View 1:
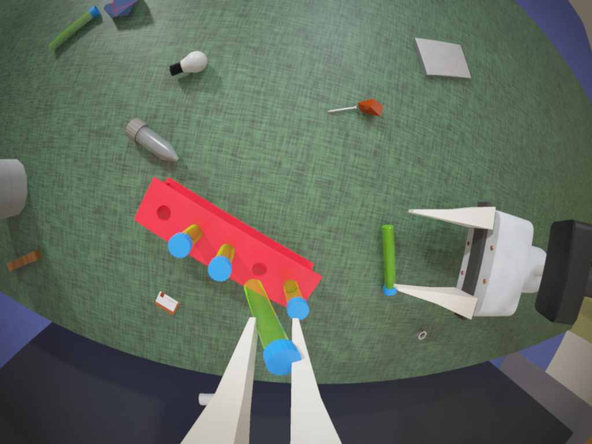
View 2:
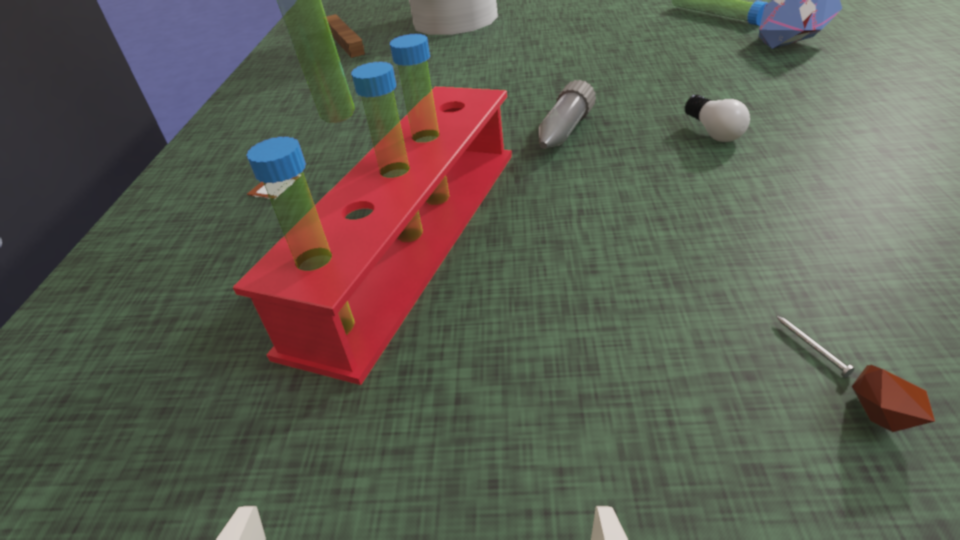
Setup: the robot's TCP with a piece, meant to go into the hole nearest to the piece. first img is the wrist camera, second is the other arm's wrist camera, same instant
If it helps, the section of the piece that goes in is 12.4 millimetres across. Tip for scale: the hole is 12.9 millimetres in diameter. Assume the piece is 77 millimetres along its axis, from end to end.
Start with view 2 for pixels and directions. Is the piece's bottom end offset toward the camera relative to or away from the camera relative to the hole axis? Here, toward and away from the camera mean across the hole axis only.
Away
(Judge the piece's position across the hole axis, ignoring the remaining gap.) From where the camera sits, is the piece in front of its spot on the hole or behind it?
behind
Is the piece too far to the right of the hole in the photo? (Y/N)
Y
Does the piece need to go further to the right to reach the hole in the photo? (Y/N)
N
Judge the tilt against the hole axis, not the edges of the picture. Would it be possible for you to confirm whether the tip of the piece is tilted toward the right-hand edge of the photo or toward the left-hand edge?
It is tilted toward the right-hand edge.
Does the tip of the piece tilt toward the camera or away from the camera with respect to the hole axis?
Away
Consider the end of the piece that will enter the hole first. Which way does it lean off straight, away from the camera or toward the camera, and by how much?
Away from the camera, 10°
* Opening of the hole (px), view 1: (259, 269)
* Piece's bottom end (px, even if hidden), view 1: (252, 286)
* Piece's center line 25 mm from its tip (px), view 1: (259, 304)
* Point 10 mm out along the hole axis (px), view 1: (259, 274)
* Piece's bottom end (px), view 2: (337, 113)
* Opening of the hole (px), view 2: (357, 210)
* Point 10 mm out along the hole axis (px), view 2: (351, 188)
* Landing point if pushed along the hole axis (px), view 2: (362, 202)
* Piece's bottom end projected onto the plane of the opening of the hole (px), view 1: (253, 267)
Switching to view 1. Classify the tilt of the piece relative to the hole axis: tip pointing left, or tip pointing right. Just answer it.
Left
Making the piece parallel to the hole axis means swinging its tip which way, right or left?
Right
